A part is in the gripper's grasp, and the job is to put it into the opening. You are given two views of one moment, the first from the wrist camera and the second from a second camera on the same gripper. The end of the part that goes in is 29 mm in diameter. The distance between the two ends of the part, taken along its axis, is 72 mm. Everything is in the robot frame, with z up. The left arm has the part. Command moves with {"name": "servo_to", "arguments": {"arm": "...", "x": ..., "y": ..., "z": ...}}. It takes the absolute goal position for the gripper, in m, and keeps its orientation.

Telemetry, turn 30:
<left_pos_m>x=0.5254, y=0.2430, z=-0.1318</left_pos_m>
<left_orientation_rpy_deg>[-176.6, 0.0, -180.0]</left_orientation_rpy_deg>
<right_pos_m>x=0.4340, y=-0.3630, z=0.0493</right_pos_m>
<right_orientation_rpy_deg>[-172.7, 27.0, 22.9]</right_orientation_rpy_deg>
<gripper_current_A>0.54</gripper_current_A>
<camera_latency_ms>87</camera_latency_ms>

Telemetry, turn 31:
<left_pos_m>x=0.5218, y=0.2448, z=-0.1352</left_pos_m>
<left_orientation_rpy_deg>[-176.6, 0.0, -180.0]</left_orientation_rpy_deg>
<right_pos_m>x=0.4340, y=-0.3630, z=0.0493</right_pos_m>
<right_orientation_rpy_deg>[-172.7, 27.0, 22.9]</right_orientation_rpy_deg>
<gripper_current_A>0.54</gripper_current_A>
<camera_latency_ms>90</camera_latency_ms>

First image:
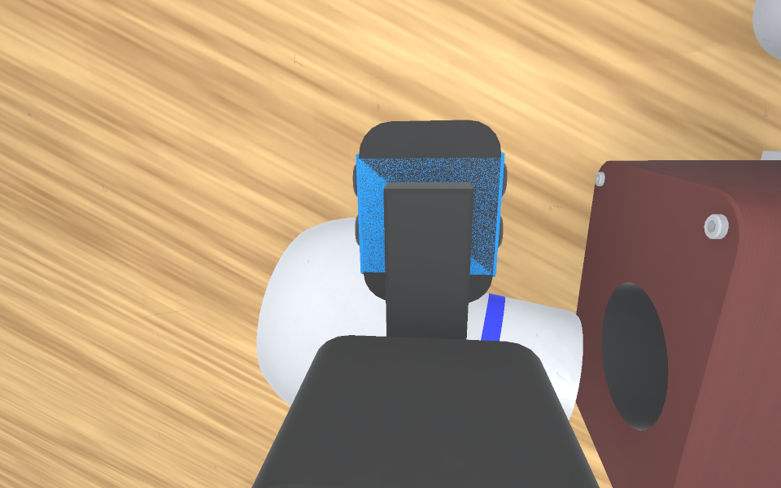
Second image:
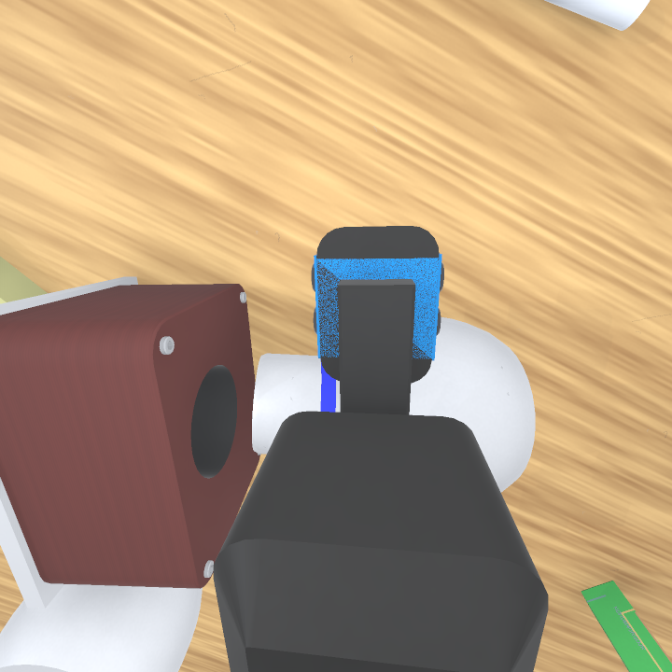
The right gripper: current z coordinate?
0.0493 m
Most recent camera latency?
90 ms
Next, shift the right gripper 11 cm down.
{"name": "servo_to", "arguments": {"arm": "right", "x": 0.4340, "y": -0.3630, "z": -0.0607}}
